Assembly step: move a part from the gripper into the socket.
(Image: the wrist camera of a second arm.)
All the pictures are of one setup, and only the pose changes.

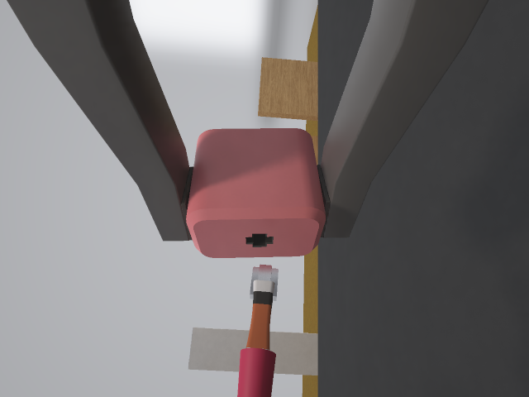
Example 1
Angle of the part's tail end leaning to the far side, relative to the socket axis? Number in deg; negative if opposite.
-2
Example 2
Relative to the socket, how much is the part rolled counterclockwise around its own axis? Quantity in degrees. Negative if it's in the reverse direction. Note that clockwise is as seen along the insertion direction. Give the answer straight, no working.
1
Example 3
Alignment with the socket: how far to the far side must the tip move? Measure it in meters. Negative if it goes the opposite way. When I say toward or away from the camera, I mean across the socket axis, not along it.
-0.0016

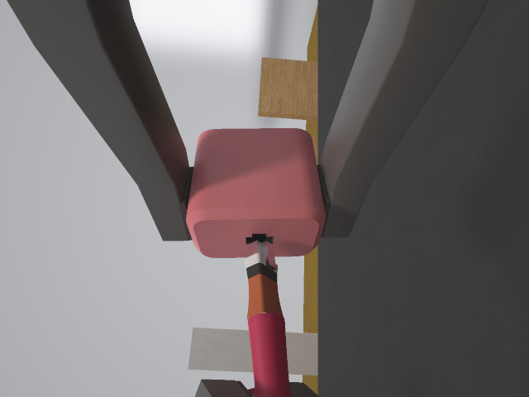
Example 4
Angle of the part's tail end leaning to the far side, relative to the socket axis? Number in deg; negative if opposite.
-7
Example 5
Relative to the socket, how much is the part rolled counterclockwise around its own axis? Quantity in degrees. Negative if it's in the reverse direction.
36
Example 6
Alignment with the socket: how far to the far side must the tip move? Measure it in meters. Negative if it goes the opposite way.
0.0000

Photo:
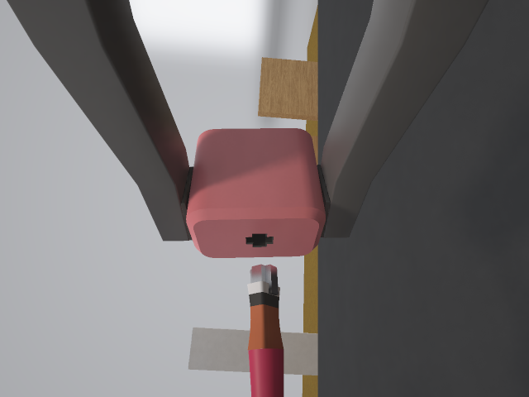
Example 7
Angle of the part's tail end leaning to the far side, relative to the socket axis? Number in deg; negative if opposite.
6
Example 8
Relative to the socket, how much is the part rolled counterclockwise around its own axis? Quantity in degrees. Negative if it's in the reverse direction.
35
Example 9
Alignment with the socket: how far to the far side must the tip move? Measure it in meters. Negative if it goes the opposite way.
-0.0037

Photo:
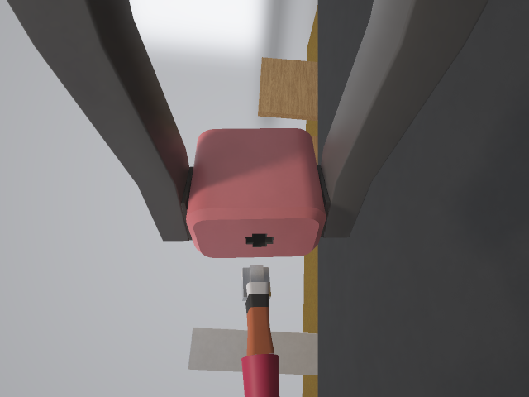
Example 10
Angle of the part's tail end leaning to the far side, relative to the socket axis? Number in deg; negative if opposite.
3
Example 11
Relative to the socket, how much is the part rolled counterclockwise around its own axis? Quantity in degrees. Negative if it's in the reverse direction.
-8
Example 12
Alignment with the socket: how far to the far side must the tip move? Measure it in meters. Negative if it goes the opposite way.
0.0020

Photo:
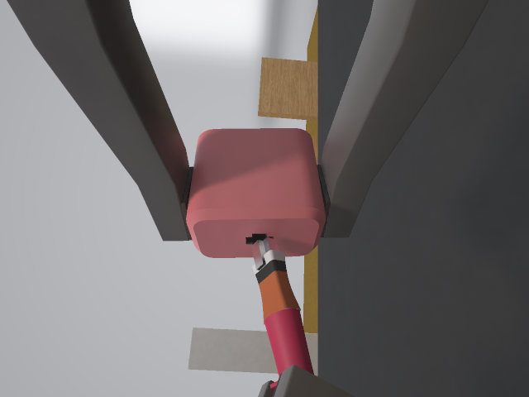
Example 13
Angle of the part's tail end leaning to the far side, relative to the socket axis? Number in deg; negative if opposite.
-4
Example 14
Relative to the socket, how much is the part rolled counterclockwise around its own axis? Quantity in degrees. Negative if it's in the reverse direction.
-35
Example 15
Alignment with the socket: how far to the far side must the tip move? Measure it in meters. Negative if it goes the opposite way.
0.0002
